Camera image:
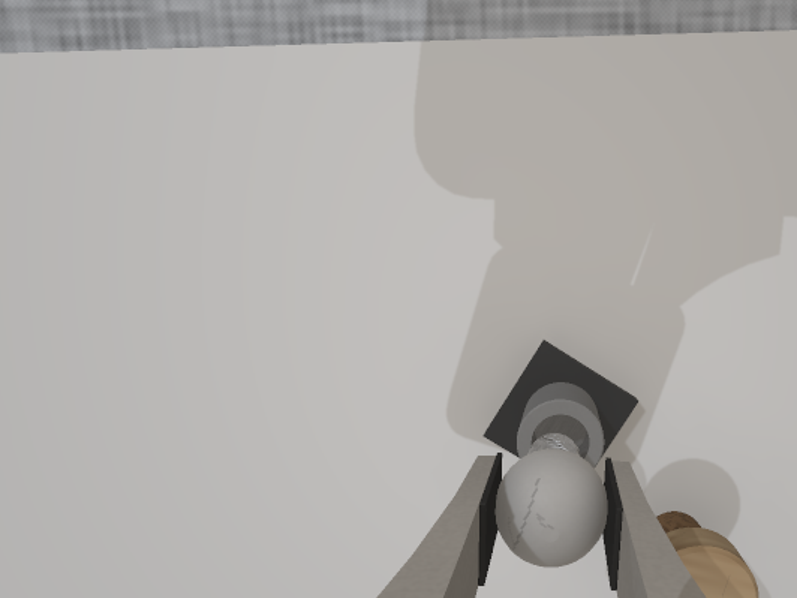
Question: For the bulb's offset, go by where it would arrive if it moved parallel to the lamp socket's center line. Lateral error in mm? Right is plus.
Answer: -1 mm
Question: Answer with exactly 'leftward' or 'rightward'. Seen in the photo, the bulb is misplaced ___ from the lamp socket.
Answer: leftward
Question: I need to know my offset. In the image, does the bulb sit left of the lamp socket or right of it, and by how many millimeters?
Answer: Left of it, 1 mm
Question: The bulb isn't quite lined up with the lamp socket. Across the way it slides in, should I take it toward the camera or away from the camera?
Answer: toward
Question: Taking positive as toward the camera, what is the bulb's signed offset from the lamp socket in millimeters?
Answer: -2 mm
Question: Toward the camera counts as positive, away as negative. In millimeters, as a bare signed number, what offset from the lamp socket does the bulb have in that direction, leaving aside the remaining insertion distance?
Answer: -2
